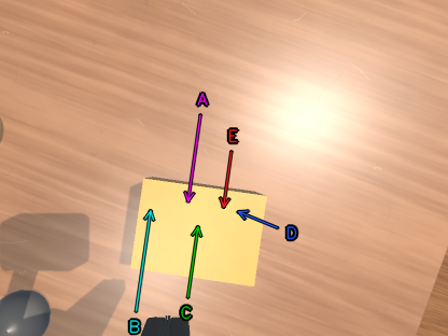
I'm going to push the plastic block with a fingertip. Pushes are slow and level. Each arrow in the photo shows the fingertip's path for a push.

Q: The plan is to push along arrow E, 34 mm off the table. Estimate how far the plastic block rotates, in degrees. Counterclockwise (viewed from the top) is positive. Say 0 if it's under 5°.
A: -10
